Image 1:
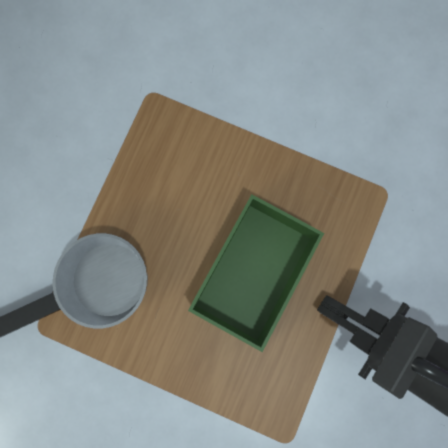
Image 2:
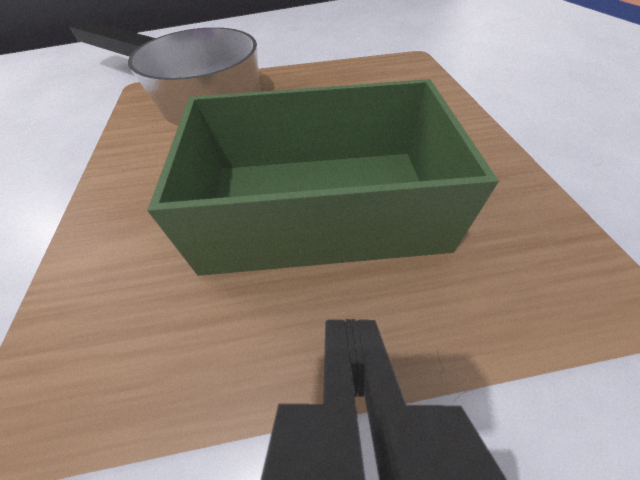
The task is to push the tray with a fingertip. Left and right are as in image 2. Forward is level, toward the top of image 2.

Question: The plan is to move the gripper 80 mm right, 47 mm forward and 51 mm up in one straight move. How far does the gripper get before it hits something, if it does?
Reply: All the way
